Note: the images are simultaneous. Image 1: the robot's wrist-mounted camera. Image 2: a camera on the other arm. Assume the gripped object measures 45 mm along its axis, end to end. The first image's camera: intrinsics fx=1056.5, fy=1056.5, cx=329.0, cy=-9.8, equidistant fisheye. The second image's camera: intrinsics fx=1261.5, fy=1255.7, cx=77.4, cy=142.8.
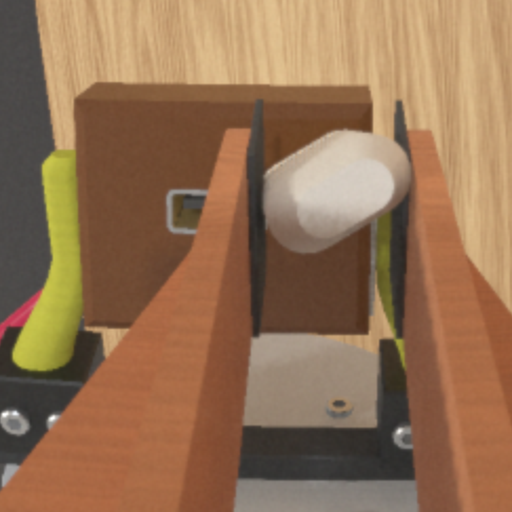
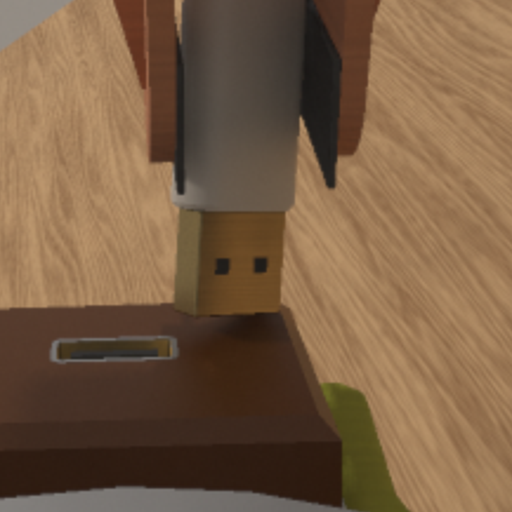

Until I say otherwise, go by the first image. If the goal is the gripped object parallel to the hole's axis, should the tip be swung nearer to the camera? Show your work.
Tip at (310, 171)
30 mm back along its center line: (330, 187)
If it were straight, that would be at (305, 241)
The difference has a component of 56.6 px nearer to the camera
At about 8.91 px/mm, that's 56.6 / 8.91 = 6.4 mm
Its rear end leans asin(6.4 / 30) = 12° that way, so its tip points further from the camera
Final answer: yes

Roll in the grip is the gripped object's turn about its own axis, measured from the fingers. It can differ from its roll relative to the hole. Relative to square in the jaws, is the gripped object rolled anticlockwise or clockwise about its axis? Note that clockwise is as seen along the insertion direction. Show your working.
Across its tip, its midline runs from (272, 194) to (348, 149)
Square in the fingers, that would run from (265, 171) to (354, 171)
So it's rolled about 31° anticlockwise
Final answer: anticlockwise

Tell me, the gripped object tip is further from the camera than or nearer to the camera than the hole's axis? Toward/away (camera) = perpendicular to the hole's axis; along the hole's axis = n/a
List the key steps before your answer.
The first image: tip at (310, 171), hole at (216, 212)
The second image: tip at (226, 312), hole at (114, 349)
Let g be the gap along the axis, d the offset away from the first image's camera, and s the offset to the right in the first image
s ≈ 11.2 mm
In the first image it looks -9.5 mm out along the axis: 0.31 g + 0.94 d - 0.12 s = -9.5
In the second image it looks 3.8 mm out along the axis: 0.92 g - 0.38 d - 0.09 s = 3.8
Solving: g = 1.4 mm, d = -9.2 mm
Final answer: nearer

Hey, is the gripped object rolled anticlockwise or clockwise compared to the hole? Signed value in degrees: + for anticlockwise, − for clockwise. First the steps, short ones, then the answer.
Across its tip, its midline runs from (272, 194) to (348, 149)
Matched to the hole, that would run from (265, 172) to (354, 171)
So it's rolled about 30° anticlockwise
Final answer: 30

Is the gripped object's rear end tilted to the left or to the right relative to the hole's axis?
right

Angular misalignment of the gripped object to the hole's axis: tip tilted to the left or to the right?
left
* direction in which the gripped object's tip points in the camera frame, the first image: [-0.09, 0.12, 0.99]
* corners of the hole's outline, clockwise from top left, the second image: (57, 342), (170, 338), (172, 357), (56, 360)
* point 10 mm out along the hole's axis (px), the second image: (111, 263)
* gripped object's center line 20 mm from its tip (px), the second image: (237, 137)
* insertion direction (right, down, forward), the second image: [0.04, 0.97, 0.24]
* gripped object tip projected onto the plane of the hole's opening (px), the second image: (226, 323)
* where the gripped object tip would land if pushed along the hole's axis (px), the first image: (310, 169)
